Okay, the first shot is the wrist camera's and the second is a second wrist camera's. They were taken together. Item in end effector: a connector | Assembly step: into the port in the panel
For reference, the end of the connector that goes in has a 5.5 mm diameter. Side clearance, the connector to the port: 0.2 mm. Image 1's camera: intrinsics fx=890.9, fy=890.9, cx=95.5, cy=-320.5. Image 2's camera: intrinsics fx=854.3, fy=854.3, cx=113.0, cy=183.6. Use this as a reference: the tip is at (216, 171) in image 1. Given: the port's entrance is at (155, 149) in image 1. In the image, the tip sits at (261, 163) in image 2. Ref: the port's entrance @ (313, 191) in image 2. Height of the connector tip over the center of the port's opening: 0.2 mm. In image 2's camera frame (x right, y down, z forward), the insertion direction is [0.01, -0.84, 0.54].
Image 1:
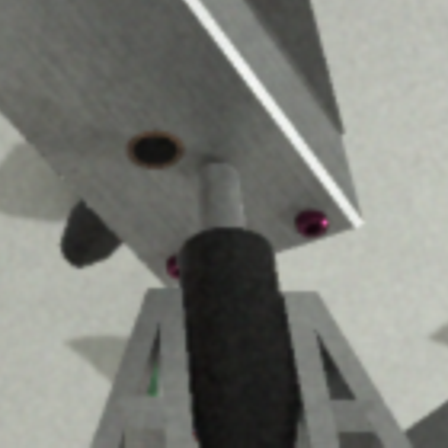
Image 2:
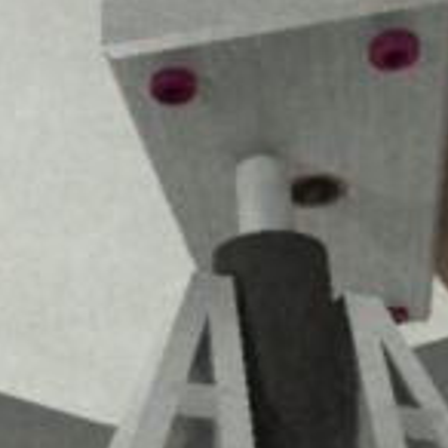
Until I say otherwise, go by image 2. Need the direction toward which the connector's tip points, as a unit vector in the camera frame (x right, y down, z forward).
[0.02, -0.86, 0.52]
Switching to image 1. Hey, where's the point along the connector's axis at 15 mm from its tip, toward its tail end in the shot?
(230, 292)
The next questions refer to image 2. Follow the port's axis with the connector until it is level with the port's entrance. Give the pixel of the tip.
(261, 162)
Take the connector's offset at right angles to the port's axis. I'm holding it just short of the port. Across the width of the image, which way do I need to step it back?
To the right.
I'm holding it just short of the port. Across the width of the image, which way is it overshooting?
To the left.
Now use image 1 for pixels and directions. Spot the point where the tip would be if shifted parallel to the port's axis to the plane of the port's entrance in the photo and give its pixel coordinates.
(216, 169)
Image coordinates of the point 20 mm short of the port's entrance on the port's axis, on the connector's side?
(163, 320)
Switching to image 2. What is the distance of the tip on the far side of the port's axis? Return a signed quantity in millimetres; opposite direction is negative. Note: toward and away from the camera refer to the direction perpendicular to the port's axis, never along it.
-7.1
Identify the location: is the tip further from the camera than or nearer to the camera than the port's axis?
nearer
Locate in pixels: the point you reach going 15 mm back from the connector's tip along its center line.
(272, 293)
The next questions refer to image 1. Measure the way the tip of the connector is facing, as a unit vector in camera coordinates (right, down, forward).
[0.02, -0.43, 0.90]
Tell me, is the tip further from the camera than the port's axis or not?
yes
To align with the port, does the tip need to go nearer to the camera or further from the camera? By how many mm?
nearer, 4.5 mm
